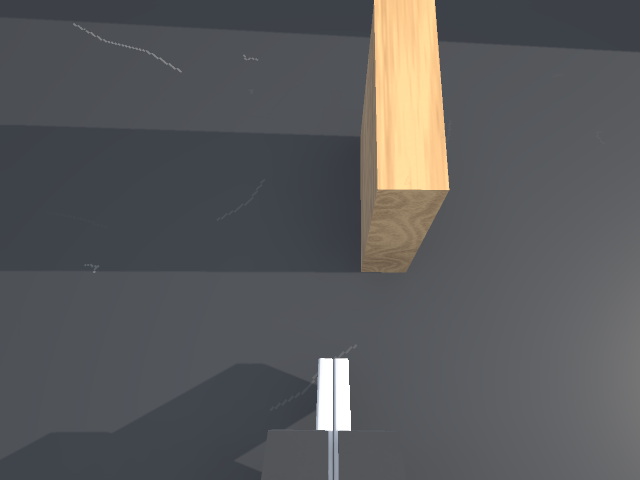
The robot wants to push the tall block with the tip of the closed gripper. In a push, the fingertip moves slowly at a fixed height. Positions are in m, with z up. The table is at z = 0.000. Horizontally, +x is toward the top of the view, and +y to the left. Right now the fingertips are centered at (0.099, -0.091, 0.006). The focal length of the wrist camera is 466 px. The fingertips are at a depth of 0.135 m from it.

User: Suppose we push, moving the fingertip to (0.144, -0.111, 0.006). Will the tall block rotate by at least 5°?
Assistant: Yes
